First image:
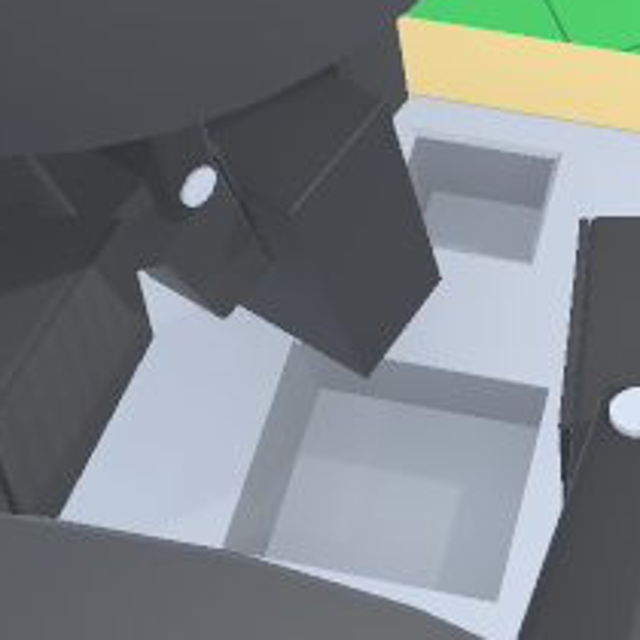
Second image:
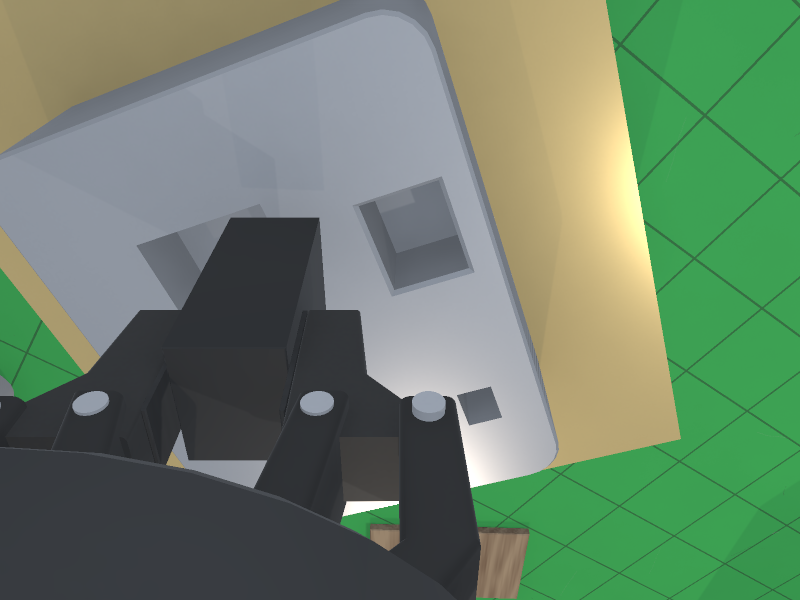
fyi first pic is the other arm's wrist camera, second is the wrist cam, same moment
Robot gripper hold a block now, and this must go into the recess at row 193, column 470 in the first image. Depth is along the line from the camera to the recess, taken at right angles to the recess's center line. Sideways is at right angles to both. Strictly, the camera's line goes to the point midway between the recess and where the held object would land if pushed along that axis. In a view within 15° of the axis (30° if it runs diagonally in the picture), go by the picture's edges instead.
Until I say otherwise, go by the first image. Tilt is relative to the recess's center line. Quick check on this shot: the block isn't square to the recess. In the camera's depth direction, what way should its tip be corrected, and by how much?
Away from the camera, 1.8°
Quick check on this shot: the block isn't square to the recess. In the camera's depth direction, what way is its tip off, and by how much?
Toward the camera, 1.8°
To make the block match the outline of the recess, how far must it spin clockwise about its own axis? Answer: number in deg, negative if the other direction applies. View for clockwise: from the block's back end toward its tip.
-19.7
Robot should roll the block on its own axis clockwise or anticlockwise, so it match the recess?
anticlockwise
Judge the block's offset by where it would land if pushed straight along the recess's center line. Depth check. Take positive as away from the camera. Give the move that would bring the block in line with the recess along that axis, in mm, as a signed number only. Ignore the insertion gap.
+17.6
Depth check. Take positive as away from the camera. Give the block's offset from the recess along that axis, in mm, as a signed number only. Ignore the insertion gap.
-17.6
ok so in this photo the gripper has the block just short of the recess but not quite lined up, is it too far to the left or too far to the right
too far to the left
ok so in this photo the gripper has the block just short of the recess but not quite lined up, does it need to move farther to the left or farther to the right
farther to the right
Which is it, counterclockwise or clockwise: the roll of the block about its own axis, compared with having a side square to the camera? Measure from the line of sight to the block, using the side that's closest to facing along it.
Counterclockwise
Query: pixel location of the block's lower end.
[341, 292]
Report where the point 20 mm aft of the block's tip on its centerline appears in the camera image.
[311, 226]
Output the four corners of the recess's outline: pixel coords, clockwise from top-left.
[415, 132], [554, 156], [527, 258], [383, 232]
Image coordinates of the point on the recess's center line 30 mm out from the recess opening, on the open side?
[446, 95]
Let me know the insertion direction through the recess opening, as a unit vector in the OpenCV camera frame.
[-0.01, 0.47, 0.88]
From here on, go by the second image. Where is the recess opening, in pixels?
[415, 239]
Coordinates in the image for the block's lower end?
[280, 266]
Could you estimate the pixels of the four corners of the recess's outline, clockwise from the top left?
[358, 208], [438, 181], [469, 270], [394, 292]
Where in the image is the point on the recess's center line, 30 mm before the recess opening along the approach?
[414, 309]
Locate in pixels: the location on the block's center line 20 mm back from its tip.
[264, 315]
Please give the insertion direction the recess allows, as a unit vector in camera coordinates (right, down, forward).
[0.02, -0.55, 0.83]
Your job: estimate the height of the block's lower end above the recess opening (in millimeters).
14.7
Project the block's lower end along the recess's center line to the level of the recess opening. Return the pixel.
[291, 235]
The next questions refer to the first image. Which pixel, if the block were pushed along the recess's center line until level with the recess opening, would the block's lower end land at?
[359, 332]
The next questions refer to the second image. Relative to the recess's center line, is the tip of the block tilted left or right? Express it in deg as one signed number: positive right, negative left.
-1.0
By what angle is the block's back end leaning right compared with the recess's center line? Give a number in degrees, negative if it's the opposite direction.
1.0
